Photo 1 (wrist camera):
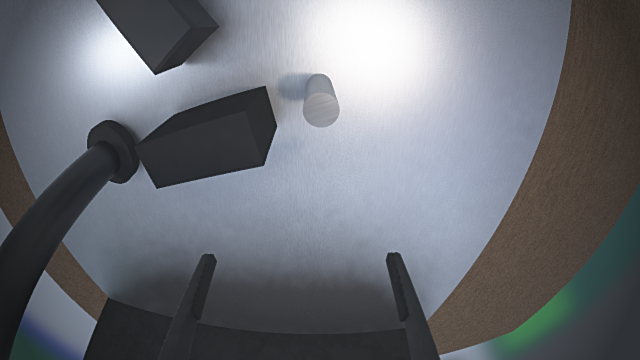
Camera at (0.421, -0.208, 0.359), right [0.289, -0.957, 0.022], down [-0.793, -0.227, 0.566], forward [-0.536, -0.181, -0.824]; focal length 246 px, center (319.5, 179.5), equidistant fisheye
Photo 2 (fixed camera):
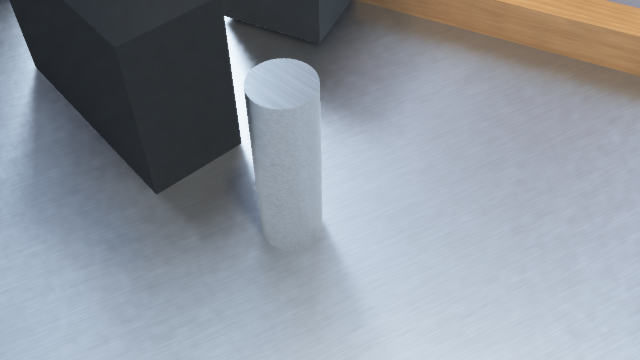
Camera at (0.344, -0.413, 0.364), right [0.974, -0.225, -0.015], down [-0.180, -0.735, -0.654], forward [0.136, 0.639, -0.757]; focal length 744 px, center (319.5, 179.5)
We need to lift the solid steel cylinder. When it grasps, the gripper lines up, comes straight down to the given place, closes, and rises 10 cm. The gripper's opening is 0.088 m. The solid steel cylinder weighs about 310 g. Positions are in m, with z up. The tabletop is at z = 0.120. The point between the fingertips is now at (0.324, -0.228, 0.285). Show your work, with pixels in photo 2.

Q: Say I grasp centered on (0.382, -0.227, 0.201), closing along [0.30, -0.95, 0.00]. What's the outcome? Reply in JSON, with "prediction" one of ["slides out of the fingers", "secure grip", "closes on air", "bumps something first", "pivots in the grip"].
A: Open fingertips: (253, 0) and (388, 150)
Their height above the table: 0.081 m
Way in: clear.
Between the pads: nothing. They close 0.003 m short of it.
Answer: {"prediction": "closes on air"}
